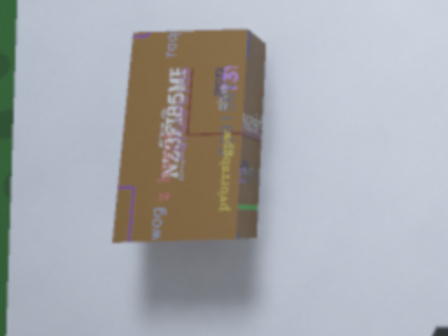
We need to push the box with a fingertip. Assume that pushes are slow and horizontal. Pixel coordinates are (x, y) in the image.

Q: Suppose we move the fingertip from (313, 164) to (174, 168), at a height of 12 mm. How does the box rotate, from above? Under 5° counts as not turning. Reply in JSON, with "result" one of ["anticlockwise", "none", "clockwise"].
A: {"result": "clockwise"}
